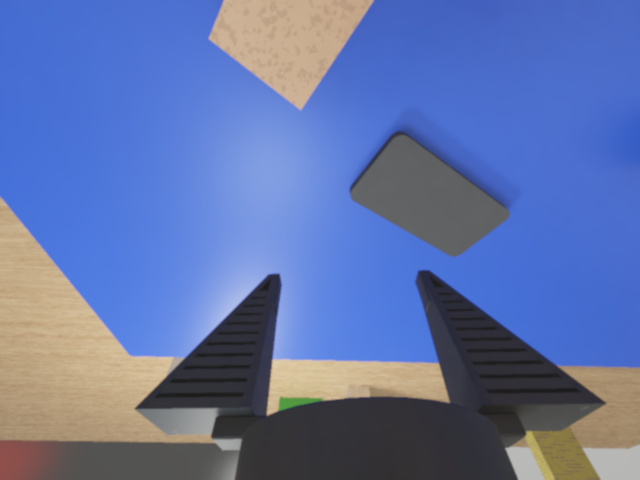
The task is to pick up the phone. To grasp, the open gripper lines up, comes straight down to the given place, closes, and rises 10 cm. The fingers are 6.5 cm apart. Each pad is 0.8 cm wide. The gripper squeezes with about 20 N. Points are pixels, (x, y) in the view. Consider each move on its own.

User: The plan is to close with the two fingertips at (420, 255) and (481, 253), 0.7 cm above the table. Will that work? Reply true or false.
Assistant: false

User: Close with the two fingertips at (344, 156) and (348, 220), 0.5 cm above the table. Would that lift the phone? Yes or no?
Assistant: No

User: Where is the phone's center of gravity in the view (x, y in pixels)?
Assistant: (430, 203)
